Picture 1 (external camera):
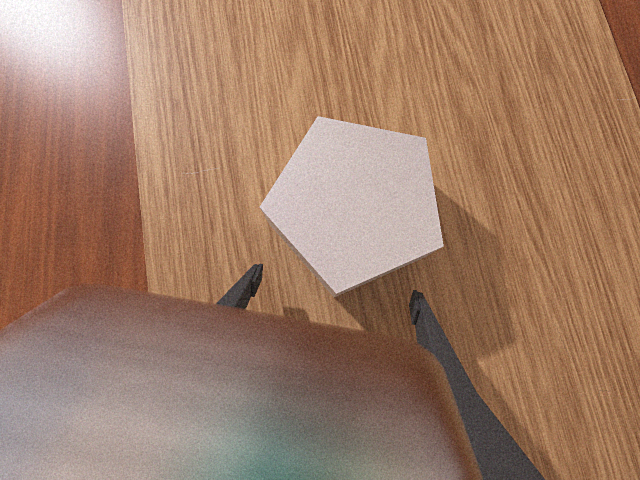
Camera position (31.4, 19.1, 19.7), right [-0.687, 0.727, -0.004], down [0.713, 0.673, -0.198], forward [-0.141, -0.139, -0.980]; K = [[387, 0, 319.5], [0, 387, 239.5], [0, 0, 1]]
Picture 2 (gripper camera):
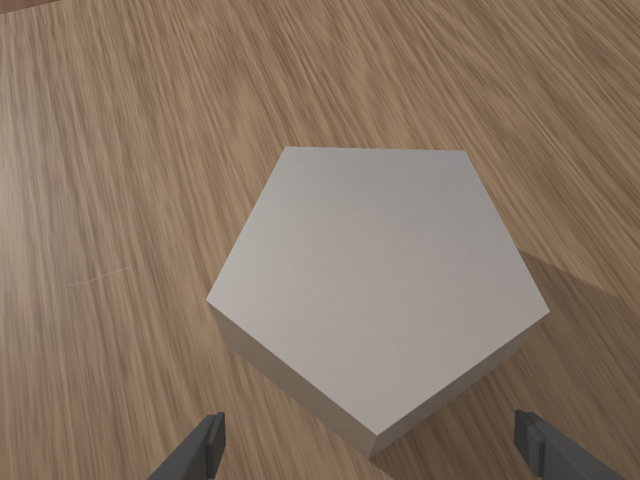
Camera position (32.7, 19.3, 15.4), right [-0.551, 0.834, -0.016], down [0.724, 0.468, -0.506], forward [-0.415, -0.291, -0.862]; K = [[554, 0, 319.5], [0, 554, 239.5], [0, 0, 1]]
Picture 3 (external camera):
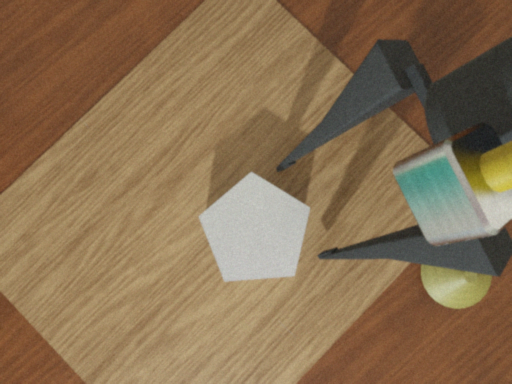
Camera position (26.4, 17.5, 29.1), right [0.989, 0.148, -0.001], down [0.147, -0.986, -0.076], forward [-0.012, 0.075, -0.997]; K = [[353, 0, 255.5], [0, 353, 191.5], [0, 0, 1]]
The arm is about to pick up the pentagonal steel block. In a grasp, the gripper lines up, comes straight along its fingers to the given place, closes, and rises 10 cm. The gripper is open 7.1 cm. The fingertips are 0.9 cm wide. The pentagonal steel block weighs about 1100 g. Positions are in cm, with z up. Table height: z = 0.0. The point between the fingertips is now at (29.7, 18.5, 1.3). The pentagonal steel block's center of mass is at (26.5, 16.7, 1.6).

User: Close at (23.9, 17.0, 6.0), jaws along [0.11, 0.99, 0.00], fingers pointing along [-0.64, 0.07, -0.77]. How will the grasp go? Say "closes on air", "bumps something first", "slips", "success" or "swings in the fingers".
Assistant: closes on air
